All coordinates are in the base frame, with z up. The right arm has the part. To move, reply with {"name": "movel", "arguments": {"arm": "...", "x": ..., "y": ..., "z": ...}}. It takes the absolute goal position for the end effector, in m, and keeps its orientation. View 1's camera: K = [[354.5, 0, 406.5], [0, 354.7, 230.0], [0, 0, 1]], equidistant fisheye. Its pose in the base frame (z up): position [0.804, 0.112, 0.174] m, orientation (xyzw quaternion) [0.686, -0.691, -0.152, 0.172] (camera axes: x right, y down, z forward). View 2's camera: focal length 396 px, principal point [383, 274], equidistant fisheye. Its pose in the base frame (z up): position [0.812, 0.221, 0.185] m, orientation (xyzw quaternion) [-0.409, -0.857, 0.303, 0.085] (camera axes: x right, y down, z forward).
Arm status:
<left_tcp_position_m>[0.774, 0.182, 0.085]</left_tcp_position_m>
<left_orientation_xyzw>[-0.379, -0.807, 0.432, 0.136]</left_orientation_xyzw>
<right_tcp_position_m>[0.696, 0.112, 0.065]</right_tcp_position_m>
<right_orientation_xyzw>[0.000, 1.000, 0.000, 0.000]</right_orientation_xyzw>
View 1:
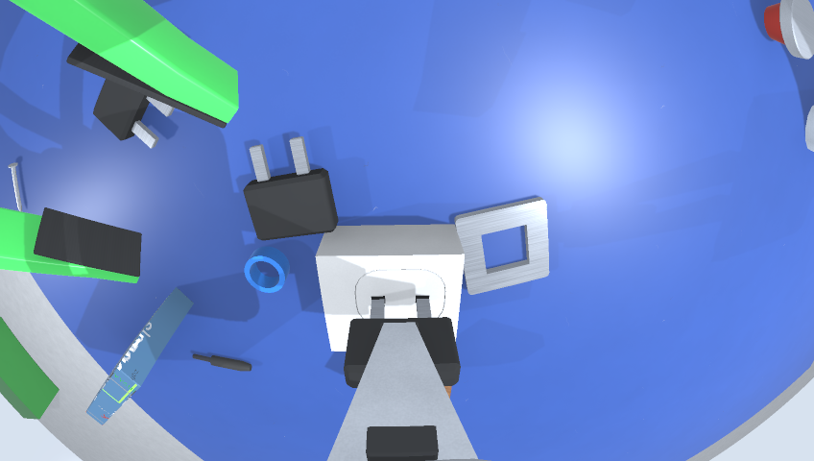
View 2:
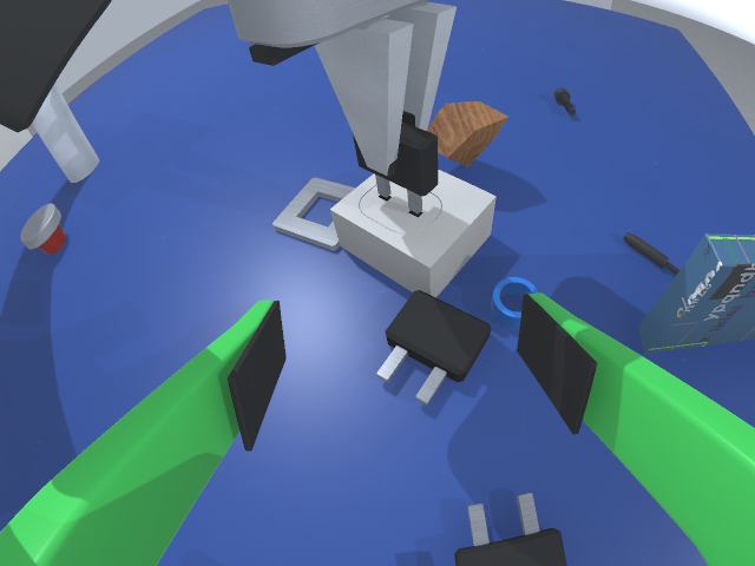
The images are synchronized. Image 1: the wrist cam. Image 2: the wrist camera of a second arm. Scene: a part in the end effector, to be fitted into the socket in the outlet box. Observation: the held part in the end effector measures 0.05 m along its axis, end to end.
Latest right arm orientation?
[0.000, 1.000, 0.000, 0.000]
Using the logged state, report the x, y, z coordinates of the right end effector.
[0.696, 0.112, 0.065]
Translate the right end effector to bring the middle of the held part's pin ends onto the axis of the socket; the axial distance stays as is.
{"name": "movel", "arguments": {"arm": "right", "x": 0.696, "y": 0.112, "z": 0.065}}
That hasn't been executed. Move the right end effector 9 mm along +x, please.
{"name": "movel", "arguments": {"arm": "right", "x": 0.705, "y": 0.112, "z": 0.065}}
